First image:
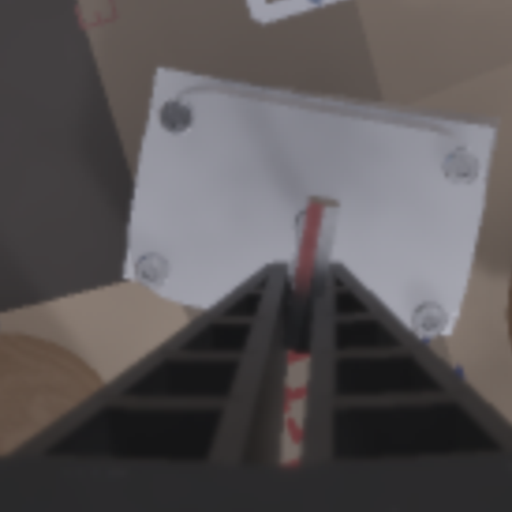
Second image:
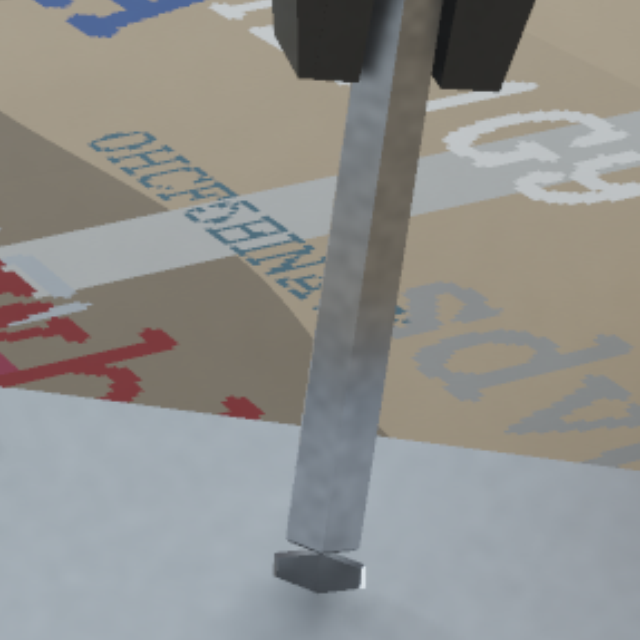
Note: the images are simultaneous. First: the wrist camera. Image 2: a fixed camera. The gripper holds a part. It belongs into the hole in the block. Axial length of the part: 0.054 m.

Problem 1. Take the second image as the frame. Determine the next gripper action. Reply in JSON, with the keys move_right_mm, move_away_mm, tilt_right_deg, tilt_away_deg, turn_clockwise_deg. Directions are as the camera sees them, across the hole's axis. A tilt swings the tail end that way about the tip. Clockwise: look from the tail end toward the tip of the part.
{"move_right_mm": 0.1, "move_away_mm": 0.0, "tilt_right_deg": 0, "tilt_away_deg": 0, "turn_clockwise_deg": 0}
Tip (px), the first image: (308, 225)
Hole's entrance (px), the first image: (308, 222)
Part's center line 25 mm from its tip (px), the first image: (305, 268)
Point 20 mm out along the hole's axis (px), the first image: (305, 256)
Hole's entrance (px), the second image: (319, 570)
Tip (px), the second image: (322, 538)
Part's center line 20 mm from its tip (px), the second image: (371, 208)
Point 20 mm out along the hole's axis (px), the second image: (367, 241)
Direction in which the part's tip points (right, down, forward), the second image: [-0.14, 0.94, 0.32]
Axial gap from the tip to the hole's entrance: 1.9 mm
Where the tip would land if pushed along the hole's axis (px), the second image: (317, 569)
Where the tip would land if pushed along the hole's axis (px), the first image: (308, 222)
